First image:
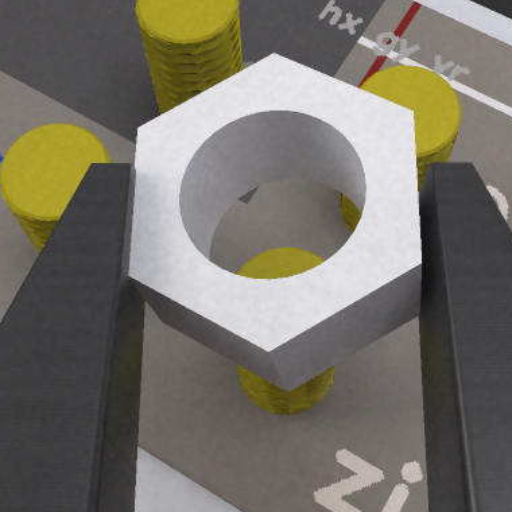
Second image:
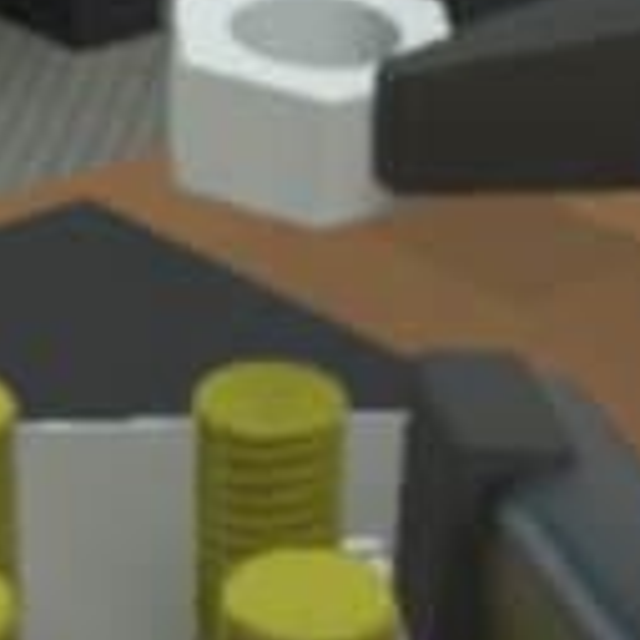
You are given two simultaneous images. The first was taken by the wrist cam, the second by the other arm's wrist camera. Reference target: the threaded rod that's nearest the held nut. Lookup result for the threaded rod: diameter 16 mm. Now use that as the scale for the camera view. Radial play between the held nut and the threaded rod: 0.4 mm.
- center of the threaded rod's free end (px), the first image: [287, 300]
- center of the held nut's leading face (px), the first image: [289, 251]
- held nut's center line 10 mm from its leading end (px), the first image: [276, 208]
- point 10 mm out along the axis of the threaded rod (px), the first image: [287, 272]
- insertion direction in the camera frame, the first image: [0.01, 0.40, 0.92]
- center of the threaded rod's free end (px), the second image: [269, 394]
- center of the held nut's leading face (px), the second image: [302, 155]
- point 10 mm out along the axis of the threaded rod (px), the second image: [270, 305]
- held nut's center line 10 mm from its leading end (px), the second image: [311, 64]
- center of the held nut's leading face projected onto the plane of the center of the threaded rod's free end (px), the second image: [298, 384]
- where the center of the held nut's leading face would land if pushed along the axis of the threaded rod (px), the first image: [288, 327]
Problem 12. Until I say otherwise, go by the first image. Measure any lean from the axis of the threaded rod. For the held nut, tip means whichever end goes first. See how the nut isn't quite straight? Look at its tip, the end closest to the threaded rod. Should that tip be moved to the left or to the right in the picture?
Left
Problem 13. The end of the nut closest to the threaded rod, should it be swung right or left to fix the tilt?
It should be swung left.
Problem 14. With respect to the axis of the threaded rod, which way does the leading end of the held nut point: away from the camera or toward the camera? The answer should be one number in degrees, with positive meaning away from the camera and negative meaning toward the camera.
-0.3
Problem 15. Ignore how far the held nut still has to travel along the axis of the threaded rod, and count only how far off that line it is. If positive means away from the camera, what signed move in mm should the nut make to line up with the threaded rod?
+3.7 mm
